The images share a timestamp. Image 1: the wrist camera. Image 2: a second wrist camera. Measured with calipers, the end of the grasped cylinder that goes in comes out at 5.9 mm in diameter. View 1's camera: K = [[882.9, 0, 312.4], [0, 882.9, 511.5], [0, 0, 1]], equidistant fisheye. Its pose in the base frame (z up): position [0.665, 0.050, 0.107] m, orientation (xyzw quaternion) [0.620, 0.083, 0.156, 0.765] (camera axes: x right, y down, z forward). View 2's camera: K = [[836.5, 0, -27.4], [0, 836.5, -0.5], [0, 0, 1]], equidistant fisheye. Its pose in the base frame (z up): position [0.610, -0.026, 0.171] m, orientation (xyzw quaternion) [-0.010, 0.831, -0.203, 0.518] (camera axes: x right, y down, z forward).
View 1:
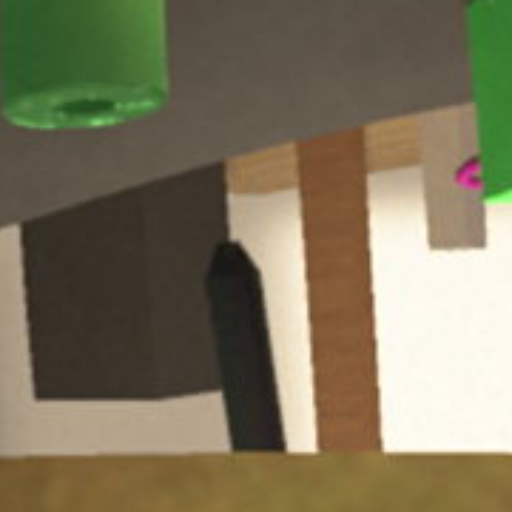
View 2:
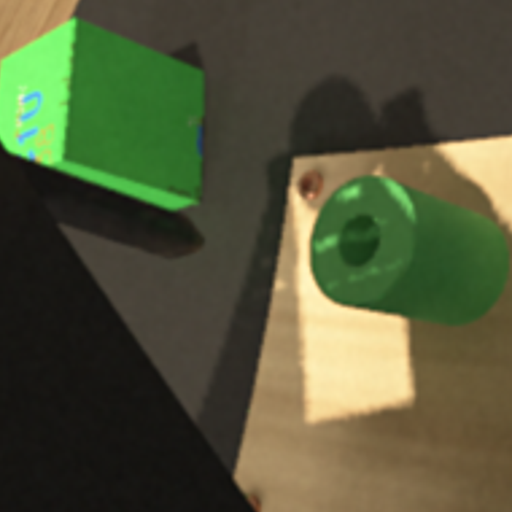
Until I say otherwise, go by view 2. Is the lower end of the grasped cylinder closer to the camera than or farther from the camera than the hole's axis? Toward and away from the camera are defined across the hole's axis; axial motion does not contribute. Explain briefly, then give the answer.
View 2: tip at (198, 243), hole at (358, 240)
View 1: tip at (227, 241), hole at (85, 108)
Let g be the gap along the axis, d the offset away from view 2's camera, and s the offset downward in view 2
s ≈ 5.6 mm
In view 2 it looks 19.0 mm out along the axis: 0.6 g + 0.8 d - 0.03 s = 19.0
In view 1 it looks 14.4 mm out along the axis: 0.97 g + 0.07 d - 0.24 s = 14.4
Solving: g = 15.3 mm, d = 12.5 mm
So: Farther
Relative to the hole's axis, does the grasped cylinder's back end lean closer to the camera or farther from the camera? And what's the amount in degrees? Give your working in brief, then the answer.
If it were straight, the grasped cylinder would be seen about 48° from end-on
It's seen about 54° from end-on
Its back end leans 54 - 48 = 6° farther from the camera, so its tip points closer to the camera
So: Farther, 6°
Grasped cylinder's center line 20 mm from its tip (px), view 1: (256, 431)
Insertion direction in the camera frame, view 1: [-0.07, -0.97, -0.22]
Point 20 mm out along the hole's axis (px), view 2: (254, 210)
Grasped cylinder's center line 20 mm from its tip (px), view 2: (64, 198)
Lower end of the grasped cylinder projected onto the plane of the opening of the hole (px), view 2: (277, 263)
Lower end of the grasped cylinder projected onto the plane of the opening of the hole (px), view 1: (217, 96)
